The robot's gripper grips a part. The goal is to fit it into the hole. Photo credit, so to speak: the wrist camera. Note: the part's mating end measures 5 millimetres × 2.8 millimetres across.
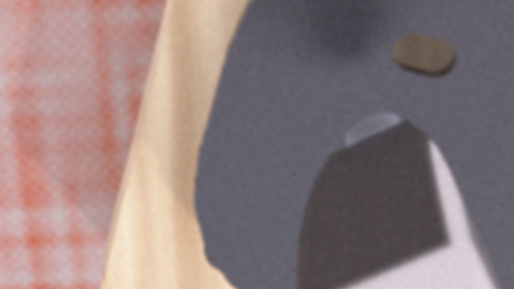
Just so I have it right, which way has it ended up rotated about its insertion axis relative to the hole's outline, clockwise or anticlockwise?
Anticlockwise

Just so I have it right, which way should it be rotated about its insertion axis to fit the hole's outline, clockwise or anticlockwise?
Clockwise

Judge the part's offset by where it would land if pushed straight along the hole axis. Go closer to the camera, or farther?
Closer.

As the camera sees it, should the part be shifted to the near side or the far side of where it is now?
the near side

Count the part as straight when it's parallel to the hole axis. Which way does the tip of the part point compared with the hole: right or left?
Right

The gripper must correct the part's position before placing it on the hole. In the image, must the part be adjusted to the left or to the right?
To the right

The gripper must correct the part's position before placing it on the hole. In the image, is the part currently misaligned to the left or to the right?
To the left

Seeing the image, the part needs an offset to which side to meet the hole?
The right
